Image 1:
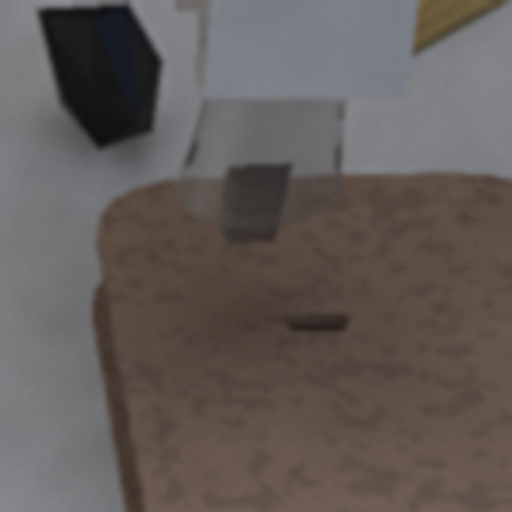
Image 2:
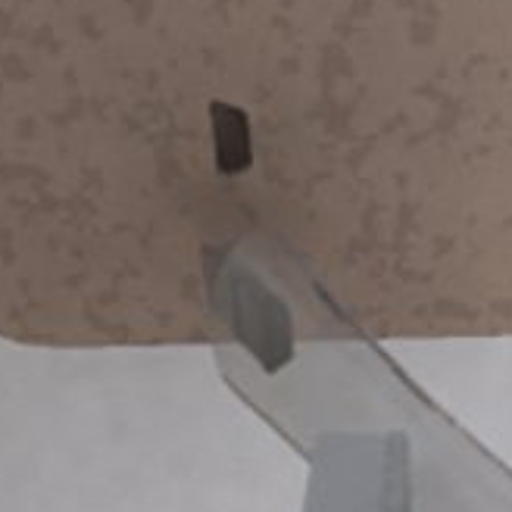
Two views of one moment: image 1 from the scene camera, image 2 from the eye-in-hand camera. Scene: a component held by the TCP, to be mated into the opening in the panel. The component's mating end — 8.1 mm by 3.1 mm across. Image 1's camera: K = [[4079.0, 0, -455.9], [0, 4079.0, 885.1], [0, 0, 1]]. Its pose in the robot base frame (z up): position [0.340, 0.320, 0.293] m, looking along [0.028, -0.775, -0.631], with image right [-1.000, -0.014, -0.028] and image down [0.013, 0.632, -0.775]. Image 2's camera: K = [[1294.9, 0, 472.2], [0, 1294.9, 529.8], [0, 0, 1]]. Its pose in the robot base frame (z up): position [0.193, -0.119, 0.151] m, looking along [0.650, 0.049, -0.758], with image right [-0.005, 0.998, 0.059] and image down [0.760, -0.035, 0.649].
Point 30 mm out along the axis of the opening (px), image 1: (338, 116)
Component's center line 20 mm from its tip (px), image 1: (265, 152)
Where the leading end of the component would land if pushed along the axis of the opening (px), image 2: (225, 218)
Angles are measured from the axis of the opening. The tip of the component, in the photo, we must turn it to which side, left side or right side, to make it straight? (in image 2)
right
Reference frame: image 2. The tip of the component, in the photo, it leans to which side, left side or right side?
left
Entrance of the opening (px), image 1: (316, 323)
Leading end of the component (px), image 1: (250, 232)
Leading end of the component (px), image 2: (216, 273)
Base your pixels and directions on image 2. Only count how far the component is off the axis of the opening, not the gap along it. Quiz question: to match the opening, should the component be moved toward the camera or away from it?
Toward it
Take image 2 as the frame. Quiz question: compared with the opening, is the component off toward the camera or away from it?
Away from it
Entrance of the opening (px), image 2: (231, 140)
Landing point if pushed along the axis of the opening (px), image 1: (242, 317)
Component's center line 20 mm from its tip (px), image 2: (304, 364)
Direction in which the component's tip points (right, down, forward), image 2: [-0.56, -0.57, 0.60]
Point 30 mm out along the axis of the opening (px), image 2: (205, 276)
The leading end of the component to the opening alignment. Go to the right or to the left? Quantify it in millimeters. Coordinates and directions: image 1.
9.6 mm right
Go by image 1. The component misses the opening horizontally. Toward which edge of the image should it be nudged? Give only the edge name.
right
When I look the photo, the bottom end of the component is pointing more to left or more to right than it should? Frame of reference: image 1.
left
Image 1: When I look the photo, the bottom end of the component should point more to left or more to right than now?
right
